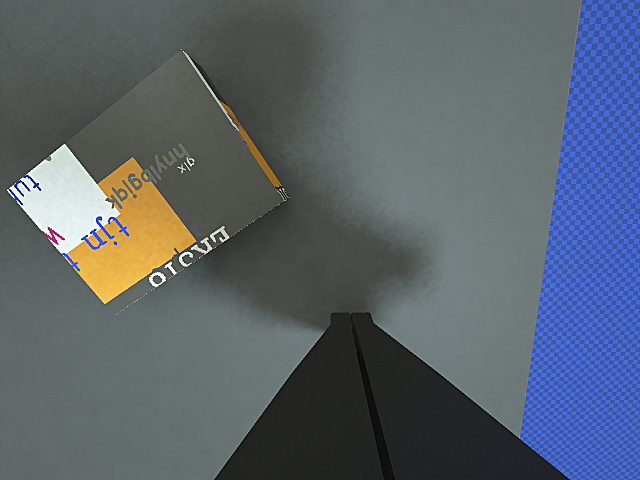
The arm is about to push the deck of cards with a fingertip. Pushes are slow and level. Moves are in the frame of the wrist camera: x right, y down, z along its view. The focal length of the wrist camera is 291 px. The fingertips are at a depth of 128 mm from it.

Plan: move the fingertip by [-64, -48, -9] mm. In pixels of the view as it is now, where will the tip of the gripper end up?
[195, 221]

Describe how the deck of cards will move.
It slides along with almost no turn.
